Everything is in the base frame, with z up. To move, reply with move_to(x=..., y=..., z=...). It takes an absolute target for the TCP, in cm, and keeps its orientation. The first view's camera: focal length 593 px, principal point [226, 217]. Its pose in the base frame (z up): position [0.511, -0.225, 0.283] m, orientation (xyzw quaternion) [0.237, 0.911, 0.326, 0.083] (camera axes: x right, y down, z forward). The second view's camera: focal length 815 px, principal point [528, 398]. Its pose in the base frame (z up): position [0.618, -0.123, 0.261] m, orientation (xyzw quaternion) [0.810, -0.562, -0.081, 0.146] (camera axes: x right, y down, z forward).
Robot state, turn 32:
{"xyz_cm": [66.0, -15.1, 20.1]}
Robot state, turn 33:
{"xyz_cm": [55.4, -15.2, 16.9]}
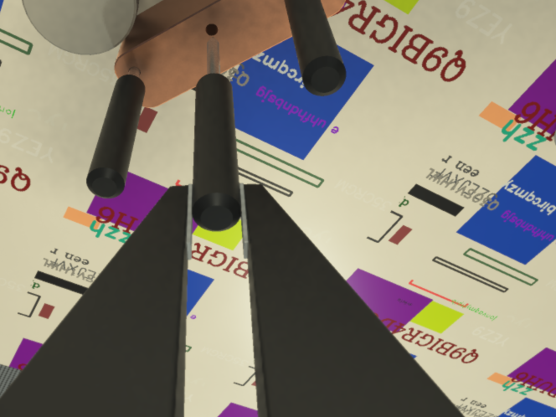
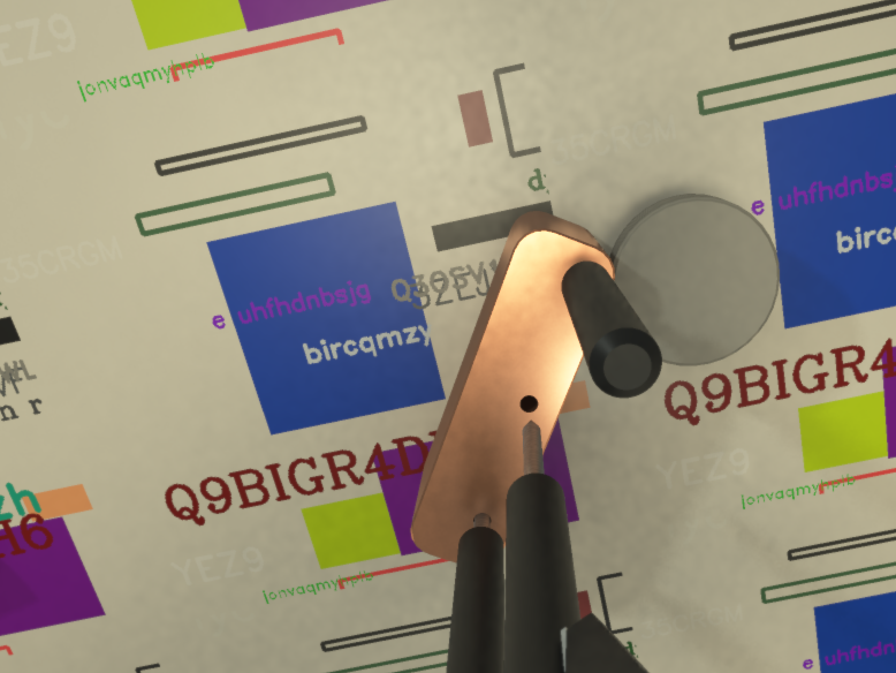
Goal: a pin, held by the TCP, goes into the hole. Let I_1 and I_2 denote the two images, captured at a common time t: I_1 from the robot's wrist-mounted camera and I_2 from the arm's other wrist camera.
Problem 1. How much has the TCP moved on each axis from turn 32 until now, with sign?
[-10.6, -0.1, -3.2]
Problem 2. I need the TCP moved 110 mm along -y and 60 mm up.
move_to(x=55.4, y=-26.2, z=22.9)
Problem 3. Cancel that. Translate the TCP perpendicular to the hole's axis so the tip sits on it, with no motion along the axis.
move_to(x=55.5, y=-15.1, z=16.9)
